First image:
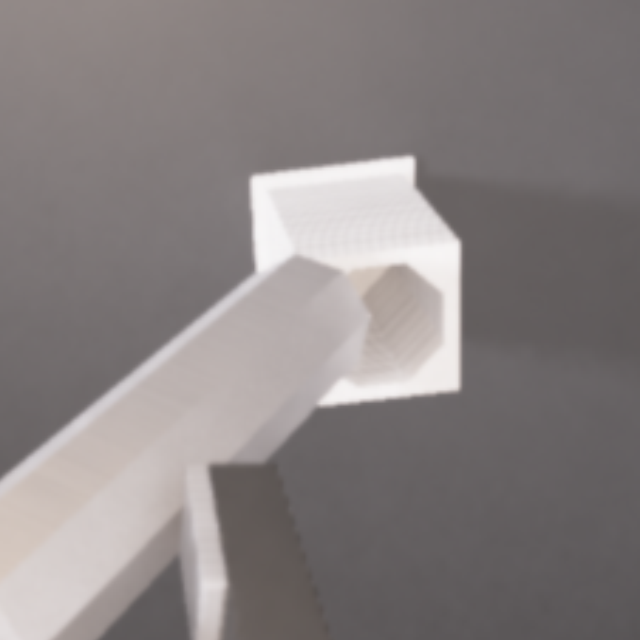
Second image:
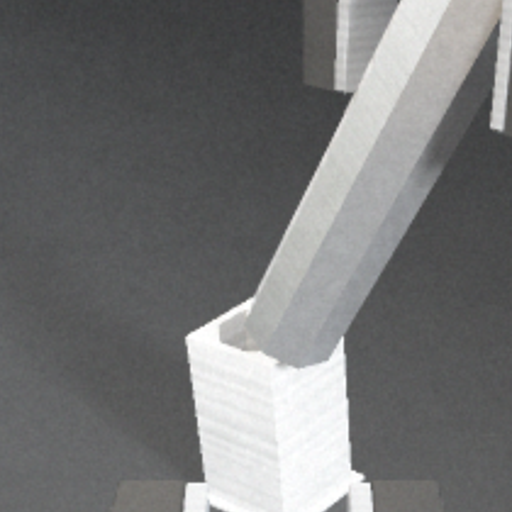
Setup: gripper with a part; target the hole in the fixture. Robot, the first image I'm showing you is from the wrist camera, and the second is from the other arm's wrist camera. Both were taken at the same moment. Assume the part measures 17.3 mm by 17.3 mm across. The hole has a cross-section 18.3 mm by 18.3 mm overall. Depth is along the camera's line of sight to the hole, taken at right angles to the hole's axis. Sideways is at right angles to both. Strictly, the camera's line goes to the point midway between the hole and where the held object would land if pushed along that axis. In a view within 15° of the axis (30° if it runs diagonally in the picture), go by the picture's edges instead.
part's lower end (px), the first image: (306, 317)
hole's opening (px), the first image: (380, 326)
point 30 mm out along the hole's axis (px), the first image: (428, 414)
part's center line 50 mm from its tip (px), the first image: (128, 482)
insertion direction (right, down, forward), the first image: [0.00, -0.47, 0.88]
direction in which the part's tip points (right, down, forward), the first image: [0.51, -0.46, 0.72]
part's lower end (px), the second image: (290, 329)
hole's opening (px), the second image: (264, 328)
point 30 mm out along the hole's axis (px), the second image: (250, 184)
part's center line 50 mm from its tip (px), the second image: (397, 134)
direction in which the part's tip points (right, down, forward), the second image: [-0.36, 0.52, 0.78]
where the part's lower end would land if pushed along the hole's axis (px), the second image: (292, 353)
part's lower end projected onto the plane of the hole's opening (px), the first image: (300, 305)

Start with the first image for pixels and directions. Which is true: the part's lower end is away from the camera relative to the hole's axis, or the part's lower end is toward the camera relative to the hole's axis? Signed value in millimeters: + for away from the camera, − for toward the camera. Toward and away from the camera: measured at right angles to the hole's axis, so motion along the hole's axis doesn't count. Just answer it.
-8.4

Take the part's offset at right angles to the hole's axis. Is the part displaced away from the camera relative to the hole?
No

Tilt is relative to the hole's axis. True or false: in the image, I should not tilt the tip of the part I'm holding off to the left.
False

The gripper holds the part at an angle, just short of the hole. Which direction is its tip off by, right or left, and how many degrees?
Right, 29 degrees

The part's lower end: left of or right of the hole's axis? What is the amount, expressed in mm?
left, 8.6 mm

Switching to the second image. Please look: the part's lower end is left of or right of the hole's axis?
right
